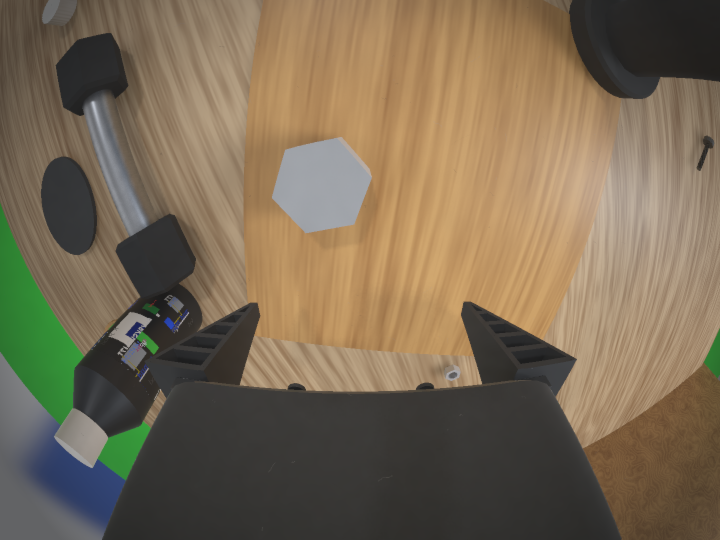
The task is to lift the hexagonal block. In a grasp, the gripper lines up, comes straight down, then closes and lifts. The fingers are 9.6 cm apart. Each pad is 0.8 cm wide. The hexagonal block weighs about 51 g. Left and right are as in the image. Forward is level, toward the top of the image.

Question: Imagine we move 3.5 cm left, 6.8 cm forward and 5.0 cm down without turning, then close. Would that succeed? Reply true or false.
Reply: false

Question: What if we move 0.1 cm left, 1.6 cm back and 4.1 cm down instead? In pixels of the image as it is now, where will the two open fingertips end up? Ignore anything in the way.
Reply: (280, 292) and (436, 291)

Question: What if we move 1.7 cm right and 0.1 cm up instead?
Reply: (293, 311) and (495, 308)
